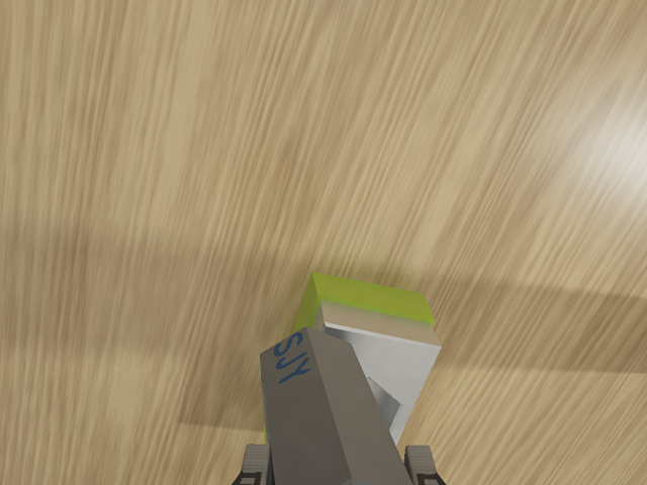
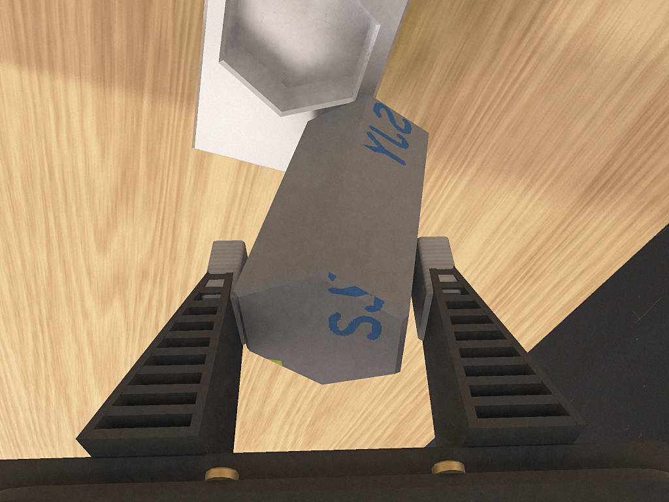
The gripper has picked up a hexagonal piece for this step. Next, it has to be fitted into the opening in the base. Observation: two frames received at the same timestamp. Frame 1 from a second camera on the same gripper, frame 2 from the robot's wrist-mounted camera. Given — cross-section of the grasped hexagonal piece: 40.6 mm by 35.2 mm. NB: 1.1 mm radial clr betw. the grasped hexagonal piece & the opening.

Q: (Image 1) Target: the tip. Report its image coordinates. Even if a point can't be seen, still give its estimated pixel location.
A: (305, 368)
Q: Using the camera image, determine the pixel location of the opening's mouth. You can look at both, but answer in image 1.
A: (352, 418)
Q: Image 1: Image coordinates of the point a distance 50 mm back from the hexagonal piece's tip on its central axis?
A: (334, 477)
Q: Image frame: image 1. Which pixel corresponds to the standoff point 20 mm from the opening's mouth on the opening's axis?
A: (358, 456)
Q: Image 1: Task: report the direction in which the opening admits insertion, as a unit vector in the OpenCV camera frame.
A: [-0.08, -0.39, 0.92]
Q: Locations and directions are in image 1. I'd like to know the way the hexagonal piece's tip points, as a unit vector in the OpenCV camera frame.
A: [-0.21, -0.39, 0.90]
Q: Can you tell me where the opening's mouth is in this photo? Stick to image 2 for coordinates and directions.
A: (296, 44)
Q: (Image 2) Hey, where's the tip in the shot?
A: (366, 154)
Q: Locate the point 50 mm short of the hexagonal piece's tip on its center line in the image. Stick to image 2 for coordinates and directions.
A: (336, 273)
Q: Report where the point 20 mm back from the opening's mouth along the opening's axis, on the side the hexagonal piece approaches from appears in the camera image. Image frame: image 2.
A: (287, 79)
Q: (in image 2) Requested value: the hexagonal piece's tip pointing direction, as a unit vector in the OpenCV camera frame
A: [0.18, -0.69, 0.70]
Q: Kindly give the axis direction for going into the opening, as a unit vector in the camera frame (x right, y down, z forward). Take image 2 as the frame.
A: [0.05, -0.71, 0.71]
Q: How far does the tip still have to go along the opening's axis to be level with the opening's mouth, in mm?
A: 4.5 mm
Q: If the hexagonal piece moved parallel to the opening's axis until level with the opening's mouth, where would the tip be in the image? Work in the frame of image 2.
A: (367, 146)
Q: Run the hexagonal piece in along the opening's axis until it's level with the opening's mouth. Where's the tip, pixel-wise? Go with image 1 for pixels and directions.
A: (305, 360)
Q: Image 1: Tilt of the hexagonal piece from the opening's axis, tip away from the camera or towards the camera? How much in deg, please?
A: Towards, 1 degree
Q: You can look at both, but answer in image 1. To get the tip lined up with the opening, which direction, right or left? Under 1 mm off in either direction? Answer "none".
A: Right
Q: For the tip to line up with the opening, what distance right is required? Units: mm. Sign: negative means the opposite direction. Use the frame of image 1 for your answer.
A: 16.3
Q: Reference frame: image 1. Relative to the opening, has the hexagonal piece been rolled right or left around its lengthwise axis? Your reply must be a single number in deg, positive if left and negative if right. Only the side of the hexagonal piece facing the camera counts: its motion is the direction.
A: 16
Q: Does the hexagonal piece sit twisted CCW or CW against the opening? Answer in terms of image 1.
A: It sits twisted 16° CCW.
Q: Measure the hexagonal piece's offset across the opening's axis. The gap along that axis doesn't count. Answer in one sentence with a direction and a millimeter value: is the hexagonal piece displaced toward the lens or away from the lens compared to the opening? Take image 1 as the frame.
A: It is displaced 33.2 mm toward the lens.
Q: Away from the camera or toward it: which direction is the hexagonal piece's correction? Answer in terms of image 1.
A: Away from the camera.
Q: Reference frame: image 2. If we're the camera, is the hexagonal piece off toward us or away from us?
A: away from us
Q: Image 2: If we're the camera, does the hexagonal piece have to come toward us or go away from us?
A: toward us
